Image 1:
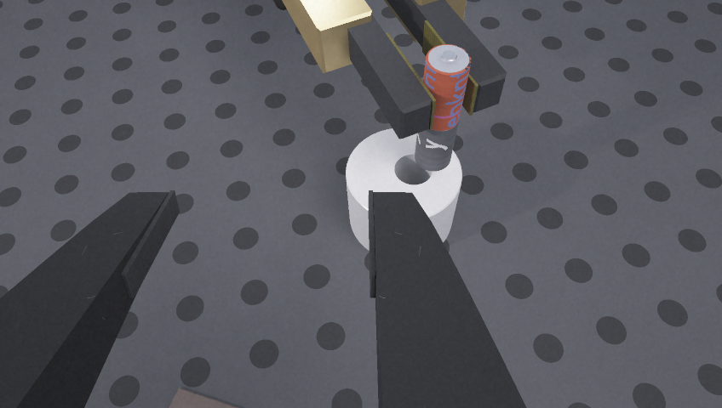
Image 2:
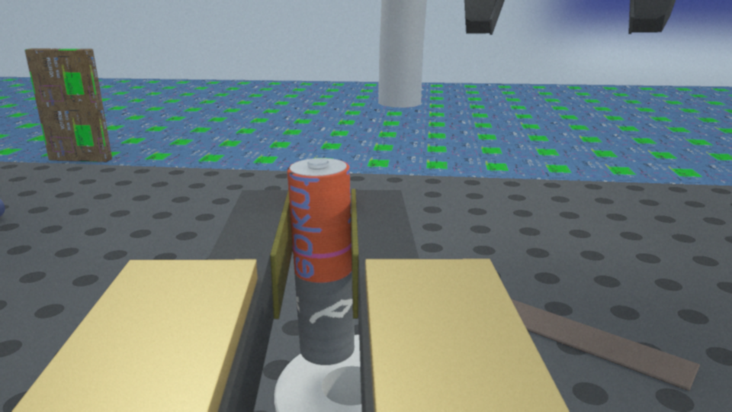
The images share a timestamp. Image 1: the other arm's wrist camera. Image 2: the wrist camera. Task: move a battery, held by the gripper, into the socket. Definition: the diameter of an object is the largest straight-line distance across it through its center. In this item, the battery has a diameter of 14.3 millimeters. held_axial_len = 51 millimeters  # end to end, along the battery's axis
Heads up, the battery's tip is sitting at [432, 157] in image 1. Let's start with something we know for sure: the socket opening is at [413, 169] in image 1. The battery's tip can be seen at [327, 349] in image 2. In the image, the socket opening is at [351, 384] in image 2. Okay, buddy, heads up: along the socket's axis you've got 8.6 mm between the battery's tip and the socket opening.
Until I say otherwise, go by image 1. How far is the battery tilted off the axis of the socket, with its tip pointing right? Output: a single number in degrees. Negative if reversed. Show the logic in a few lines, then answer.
Tip at [432, 157]
50 mm back along its center line: [448, 58]
If it were straight, that would be at [446, 59]
The difference has a component of 2.0 px right
At about 3.21 px/mm, that's 2.0 / 3.21 = 0.6 mm
Its upper end leans asin(0.6 / 50) = 1° that way, so its tip points left
Answer: -1
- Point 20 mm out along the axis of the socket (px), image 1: [416, 137]
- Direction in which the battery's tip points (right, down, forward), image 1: [0.02, 0.55, 0.84]
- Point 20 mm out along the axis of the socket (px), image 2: [350, 319]
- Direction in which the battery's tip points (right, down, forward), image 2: [0.02, 0.93, 0.37]
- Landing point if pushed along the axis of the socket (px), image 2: [328, 376]
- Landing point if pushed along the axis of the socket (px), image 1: [430, 170]
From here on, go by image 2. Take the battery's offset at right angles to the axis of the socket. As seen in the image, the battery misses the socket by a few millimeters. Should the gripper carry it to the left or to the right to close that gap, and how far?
To the right, 6.1 mm
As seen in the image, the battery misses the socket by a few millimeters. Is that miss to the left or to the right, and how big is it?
To the left, 6.1 mm
